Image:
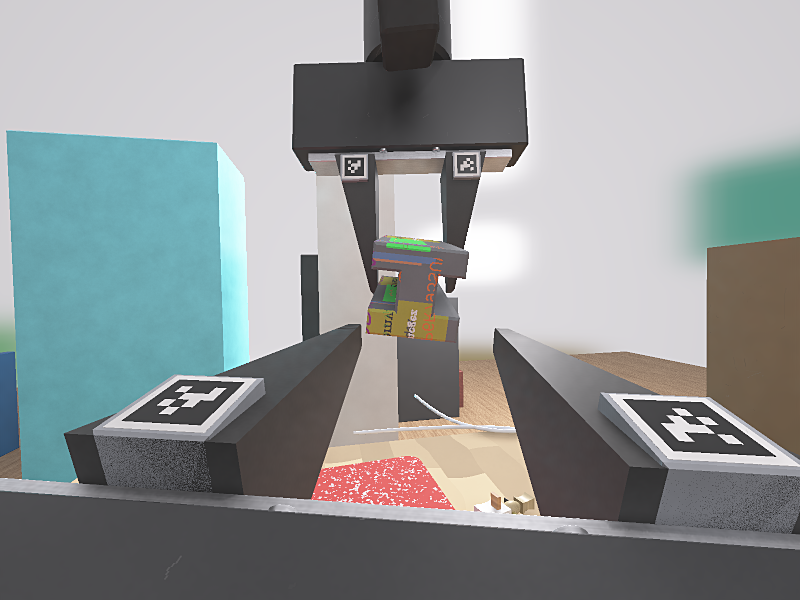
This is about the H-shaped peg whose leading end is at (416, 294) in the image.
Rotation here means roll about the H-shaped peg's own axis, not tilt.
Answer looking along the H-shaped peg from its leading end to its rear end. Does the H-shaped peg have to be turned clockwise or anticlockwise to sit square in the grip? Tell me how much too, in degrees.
Anticlockwise, 7°
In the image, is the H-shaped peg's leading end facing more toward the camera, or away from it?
Toward
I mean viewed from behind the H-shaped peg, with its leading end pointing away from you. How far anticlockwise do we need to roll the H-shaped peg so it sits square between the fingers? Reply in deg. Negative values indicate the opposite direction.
-7
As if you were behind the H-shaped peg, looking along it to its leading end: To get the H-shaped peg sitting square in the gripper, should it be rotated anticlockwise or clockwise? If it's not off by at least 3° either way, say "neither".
Clockwise
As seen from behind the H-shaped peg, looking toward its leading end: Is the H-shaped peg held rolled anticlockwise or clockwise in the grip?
Anticlockwise
